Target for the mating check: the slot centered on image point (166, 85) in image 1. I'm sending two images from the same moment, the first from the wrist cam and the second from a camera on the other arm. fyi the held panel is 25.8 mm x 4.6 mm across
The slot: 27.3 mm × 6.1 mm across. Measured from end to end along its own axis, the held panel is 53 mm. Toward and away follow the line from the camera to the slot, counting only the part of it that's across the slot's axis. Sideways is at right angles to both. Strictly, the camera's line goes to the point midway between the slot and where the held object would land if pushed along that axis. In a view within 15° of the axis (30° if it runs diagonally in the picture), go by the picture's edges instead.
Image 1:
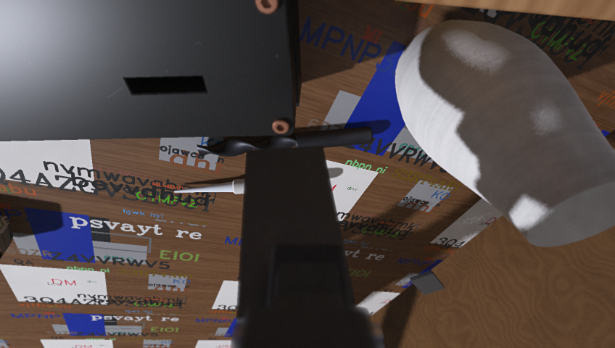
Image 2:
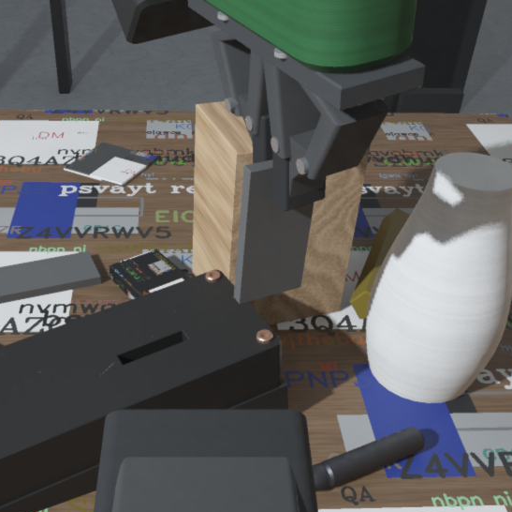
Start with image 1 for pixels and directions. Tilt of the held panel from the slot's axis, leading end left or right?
Left

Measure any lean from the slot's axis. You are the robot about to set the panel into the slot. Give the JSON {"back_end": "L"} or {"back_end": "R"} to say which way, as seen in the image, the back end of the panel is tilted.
{"back_end": "R"}
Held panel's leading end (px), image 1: (285, 152)
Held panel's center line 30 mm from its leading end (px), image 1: (290, 226)
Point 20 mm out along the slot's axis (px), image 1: (144, 117)
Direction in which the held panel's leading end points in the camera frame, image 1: [-0.10, -0.72, 0.68]
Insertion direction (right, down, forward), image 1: [0.00, -0.70, 0.71]
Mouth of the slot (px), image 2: (153, 346)
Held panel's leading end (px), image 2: (267, 292)
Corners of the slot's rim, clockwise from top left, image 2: (117, 354), (181, 329), (188, 338), (123, 364)
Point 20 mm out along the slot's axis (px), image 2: (146, 307)
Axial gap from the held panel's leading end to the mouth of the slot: 19.7 mm
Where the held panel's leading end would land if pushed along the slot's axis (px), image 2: (268, 331)
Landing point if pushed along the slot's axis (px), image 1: (288, 119)

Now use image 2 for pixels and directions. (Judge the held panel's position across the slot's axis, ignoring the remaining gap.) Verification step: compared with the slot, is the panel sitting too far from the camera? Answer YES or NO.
YES

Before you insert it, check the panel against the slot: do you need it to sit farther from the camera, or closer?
Closer

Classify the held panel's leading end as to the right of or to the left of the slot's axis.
Right

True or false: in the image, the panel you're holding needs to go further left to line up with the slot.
True
